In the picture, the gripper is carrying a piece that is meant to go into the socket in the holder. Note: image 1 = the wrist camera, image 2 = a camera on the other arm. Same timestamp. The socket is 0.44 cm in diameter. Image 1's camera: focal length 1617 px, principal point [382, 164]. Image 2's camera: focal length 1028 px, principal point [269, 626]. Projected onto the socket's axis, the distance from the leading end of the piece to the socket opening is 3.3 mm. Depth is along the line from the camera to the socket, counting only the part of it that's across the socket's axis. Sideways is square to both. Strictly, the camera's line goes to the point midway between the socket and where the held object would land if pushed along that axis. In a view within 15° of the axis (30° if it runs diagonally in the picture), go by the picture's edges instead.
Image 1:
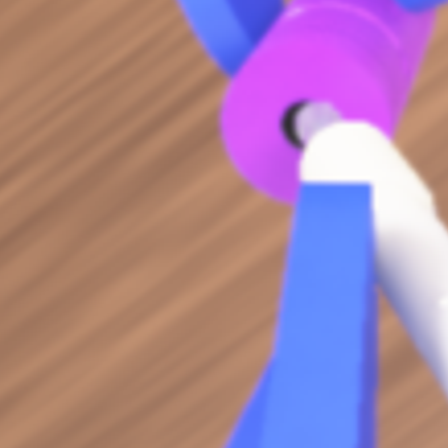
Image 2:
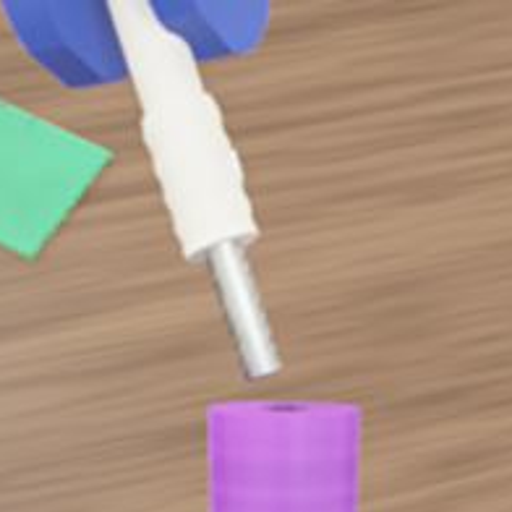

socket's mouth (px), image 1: [306, 125]
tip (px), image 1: [316, 122]
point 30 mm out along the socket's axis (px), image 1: [237, 252]
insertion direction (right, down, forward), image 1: [0.12, -0.32, 0.94]
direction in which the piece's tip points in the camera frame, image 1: [-0.24, -0.30, 0.92]
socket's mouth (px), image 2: [284, 408]
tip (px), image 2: [264, 375]
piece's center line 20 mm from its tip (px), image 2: [197, 172]
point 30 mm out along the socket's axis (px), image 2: [285, 73]
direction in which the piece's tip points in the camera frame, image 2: [0.32, 0.94, 0.15]
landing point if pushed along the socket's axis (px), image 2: [264, 409]
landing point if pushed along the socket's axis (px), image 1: [322, 111]
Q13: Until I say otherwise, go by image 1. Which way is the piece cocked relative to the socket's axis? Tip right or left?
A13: left
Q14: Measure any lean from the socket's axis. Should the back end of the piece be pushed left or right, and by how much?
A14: Left, 18°
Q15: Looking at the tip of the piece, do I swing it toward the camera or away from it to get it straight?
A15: Toward
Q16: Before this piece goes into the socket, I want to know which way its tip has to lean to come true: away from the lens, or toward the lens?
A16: Toward the lens
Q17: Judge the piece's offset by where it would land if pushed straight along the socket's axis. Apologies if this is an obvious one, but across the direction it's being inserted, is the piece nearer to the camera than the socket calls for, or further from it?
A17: nearer
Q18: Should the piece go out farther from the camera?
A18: Yes
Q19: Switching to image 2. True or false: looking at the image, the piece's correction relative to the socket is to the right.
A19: True
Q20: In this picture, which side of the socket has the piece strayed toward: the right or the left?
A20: It has strayed toward the left.
